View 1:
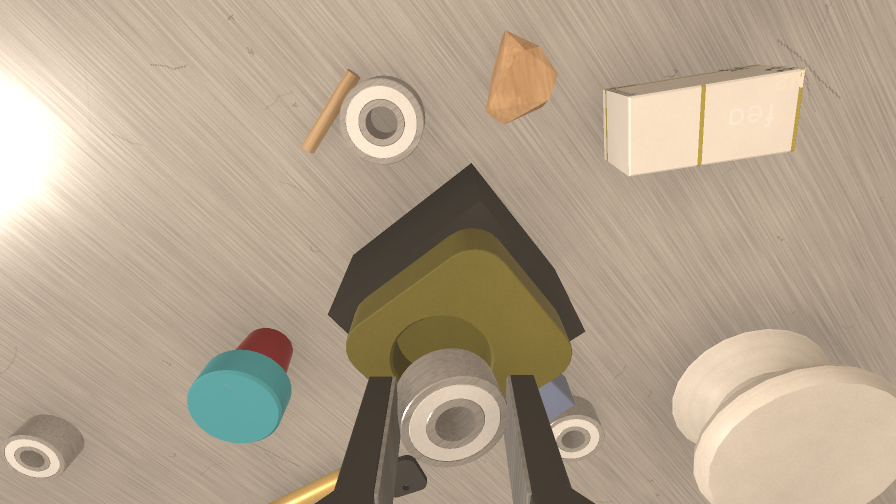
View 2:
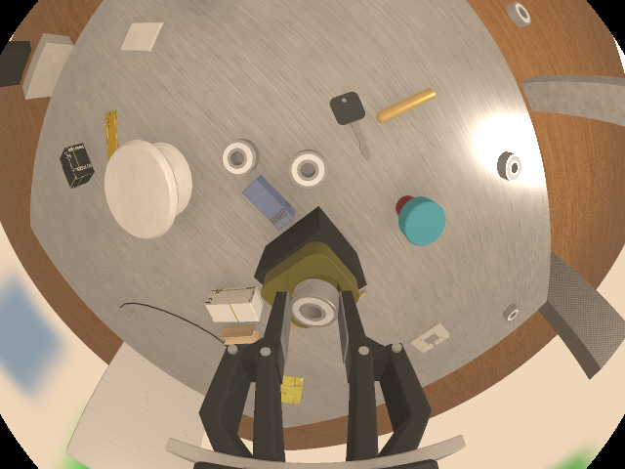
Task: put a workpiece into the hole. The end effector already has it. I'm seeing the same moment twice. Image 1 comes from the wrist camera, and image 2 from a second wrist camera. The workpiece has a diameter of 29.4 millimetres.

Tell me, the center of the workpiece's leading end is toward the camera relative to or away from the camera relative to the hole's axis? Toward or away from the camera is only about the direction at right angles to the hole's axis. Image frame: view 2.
toward

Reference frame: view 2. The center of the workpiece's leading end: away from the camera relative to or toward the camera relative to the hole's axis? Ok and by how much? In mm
5 mm toward

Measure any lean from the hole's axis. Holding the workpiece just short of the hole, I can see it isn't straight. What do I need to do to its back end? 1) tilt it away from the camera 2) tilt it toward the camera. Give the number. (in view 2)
2

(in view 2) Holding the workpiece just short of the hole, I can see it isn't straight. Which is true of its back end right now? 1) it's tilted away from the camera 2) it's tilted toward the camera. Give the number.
1
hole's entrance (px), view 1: [442, 360]
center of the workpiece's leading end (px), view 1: [445, 392]
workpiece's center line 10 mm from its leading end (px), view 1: [453, 415]
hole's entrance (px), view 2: [318, 293]
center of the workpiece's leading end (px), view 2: [316, 296]
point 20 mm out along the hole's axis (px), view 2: [318, 315]
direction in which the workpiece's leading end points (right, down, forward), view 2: [0.20, -0.48, 0.86]
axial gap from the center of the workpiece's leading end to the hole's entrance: 9 mm
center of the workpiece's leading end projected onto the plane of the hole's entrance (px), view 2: [316, 288]
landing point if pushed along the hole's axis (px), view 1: [445, 373]
